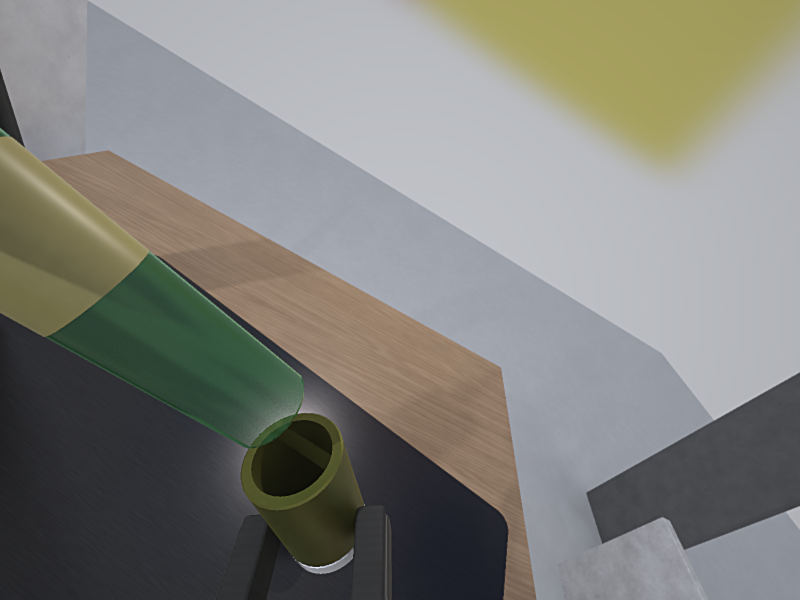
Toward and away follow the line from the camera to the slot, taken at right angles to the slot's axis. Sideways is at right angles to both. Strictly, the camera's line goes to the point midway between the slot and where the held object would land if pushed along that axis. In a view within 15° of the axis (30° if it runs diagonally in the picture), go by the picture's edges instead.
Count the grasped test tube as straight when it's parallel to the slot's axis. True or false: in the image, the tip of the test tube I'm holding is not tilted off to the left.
True
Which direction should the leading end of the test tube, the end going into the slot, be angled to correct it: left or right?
left
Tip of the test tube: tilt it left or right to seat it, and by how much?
Left by 22°
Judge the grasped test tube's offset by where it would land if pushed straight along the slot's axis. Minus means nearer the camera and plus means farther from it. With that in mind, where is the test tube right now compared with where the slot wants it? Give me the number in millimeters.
+2 mm
